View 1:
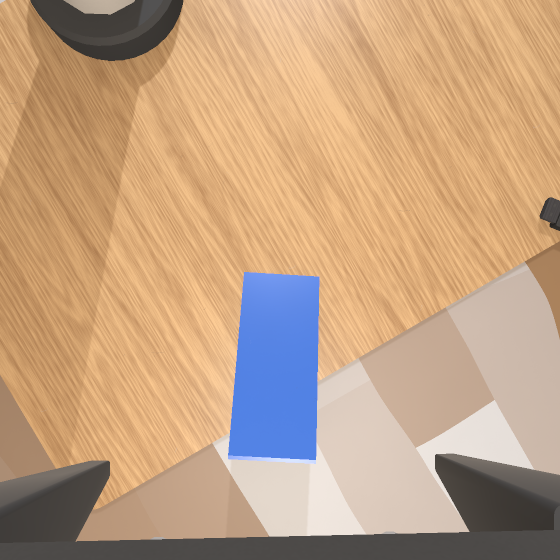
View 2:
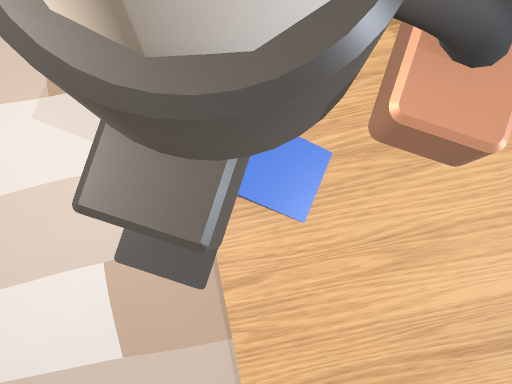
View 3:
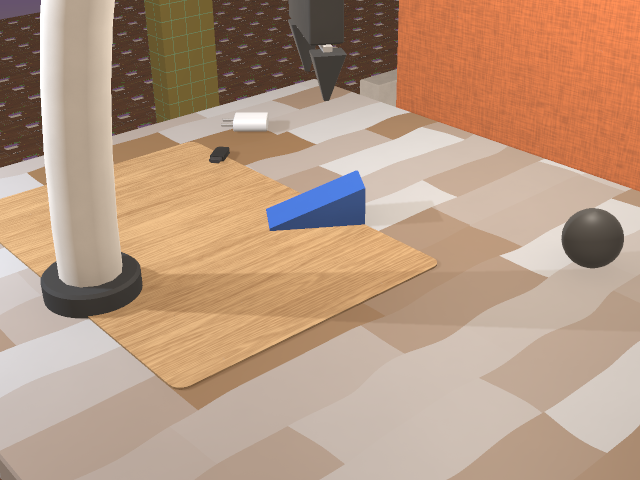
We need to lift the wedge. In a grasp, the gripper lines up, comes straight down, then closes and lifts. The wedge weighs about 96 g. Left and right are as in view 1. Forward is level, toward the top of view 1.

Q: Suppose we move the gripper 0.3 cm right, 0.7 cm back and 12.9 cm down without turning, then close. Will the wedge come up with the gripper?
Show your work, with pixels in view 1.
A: Open fingertips: (201, 377) and (354, 375)
Their height above the table: 1.8 cm
Way in: clear.
The fingers overlap it by 1.0 cm from their tips.
Width at the pads: 4.7 cm
Once gripped, the pads press on it about 5° from head-on.
Weight: about 96 g
Center of mass: (275, 381), 0.4 cm horizontally from the middle of where it's gripped
The pads can hold that.
Answer: Yes
